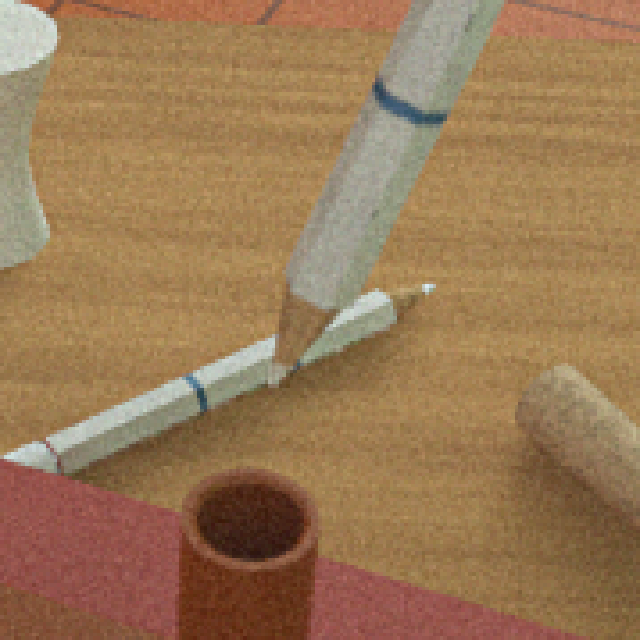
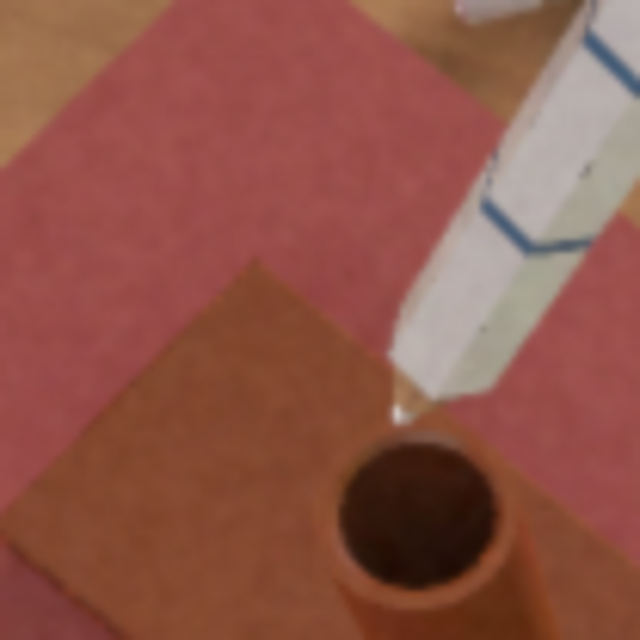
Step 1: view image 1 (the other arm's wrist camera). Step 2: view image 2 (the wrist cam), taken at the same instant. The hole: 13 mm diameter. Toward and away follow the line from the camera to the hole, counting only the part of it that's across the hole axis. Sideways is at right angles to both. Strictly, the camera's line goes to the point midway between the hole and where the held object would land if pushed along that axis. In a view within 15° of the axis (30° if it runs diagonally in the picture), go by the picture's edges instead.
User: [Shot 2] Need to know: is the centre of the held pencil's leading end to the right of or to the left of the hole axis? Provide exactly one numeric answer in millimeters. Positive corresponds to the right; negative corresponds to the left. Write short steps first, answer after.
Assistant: Lower end at (399, 417), hole at (416, 512)
Gap along the axis ≈ 21.2 mm
Pushed straight in, it lands at (435, 512)
Its miss has a component of 17.3 px to the right
Scale that way ≈ 12.27 px/mm
Offset = 17.3 / 12.27 = 1.4 mm
So: 1.4
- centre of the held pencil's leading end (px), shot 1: (272, 383)
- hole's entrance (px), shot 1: (250, 517)
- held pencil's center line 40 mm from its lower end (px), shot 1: (416, 87)
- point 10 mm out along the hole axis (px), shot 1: (254, 457)
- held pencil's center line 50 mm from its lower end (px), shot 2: (599, 112)
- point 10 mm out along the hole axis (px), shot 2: (400, 469)
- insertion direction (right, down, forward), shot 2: [-0.06, 0.29, 0.96]
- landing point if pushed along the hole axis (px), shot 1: (262, 514)
